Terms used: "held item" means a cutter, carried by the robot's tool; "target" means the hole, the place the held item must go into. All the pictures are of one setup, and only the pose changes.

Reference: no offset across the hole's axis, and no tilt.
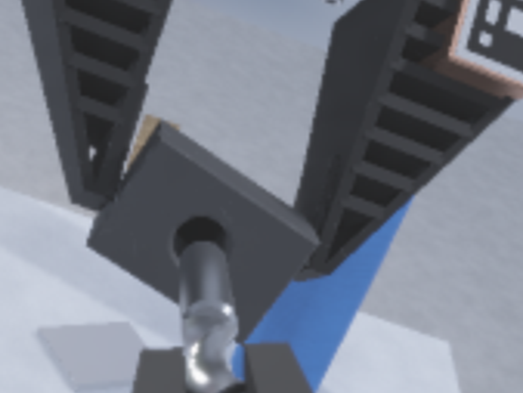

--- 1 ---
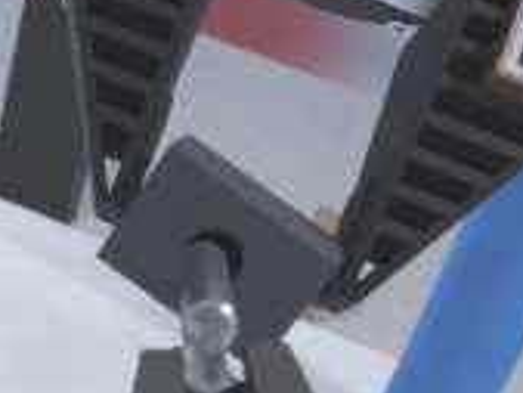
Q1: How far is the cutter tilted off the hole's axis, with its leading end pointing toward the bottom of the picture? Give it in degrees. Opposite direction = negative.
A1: -5
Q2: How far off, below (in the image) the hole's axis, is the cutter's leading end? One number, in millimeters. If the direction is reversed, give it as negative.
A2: 0.3
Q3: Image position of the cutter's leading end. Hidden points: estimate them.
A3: (202, 262)
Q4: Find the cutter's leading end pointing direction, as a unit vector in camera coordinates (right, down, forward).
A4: [0.03, -0.35, 0.94]
